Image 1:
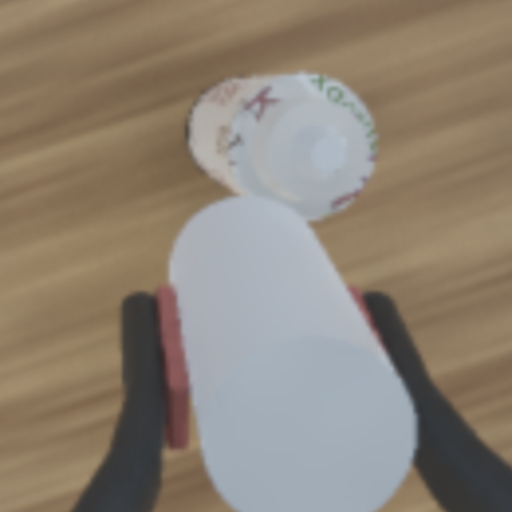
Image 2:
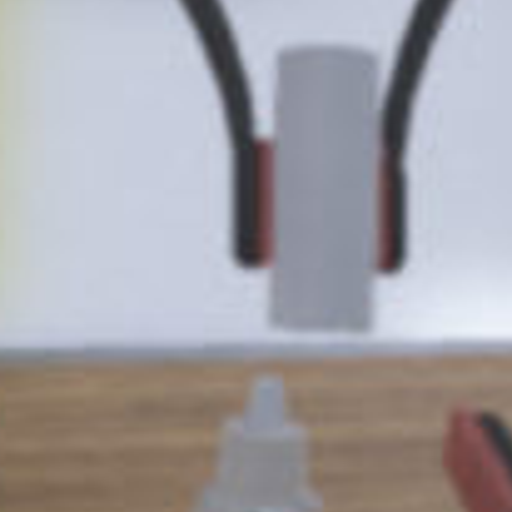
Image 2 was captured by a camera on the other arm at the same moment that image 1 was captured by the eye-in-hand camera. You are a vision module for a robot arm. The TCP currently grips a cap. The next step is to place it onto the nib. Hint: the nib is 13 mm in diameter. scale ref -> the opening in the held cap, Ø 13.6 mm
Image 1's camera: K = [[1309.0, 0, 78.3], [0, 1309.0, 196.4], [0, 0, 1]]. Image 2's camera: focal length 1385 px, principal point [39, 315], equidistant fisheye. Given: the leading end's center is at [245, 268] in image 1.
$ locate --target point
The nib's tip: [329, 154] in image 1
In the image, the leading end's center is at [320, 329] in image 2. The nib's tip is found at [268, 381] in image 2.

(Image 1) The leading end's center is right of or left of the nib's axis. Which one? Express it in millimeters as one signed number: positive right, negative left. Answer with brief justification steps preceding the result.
Leading end at [245, 268], nib at [329, 154]
Gap along the axis ≈ 5.8 mm
Pushed straight on, it lands at [238, 261]
Its miss has a component of 89.1 px left
Scale that way ≈ 9.09 px/mm
Offset = 89.1 / 9.09 = 9.8 mm
Final answer: -9.8
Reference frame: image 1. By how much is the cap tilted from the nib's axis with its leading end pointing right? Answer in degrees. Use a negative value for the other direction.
0
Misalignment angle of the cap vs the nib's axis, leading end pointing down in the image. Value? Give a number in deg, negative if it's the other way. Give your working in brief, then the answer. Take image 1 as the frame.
Leading end at [245, 268]
30 mm back along its center line: [286, 378]
If it were straight, that would be at [290, 317]
The difference has a component of 62.2 px down in the image
At about 11.84 px/mm, that's 62.2 / 11.84 = 5.3 mm
Its rear end leans asin(5.3 / 30) = 10° that way, so its leading end points up in the image
Final answer: -10
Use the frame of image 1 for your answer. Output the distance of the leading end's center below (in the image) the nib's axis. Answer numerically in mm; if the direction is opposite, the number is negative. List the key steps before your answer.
Leading end at [245, 268], nib at [329, 154]
Gap along the axis ≈ 5.8 mm
Pushed straight on, it lands at [238, 261]
Its miss has a component of 107.3 px down in the image
Scale that way ≈ 9.06 px/mm
Offset = 107.3 / 9.06 = 11.8 mm
Final answer: 11.8
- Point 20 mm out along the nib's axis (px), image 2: [278, 239]
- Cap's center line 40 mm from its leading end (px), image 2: [327, 66]
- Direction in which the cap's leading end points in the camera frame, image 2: [-0.05, 1.00, -0.03]
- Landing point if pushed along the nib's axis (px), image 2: [317, 368]
